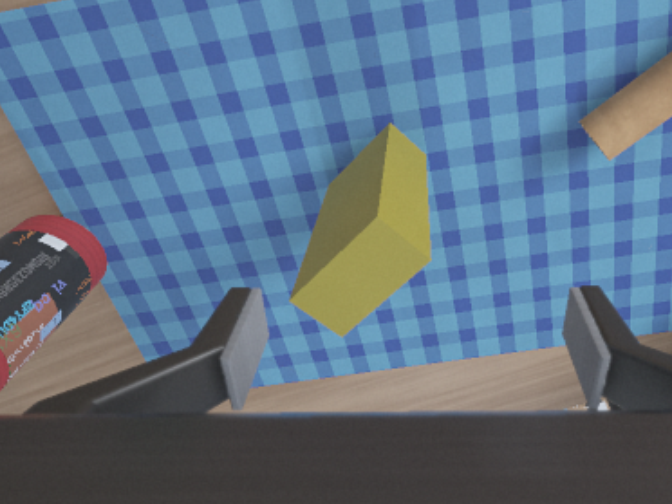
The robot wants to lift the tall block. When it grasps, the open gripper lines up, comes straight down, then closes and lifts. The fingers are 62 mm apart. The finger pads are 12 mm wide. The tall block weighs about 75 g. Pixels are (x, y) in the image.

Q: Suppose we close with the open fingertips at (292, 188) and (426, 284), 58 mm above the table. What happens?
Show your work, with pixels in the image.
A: Way in: clear.
The fingers overlap it by 29 mm from their tips.
Width at the pads: 22 mm
Once gripped, the pads press on it head-on.
Weight: about 75 g
Center of mass: (369, 215), 2 mm horizontally from the middle of where it's gripped
The pads can hold that.
Answer: It's held firmly, and lifts cleanly.
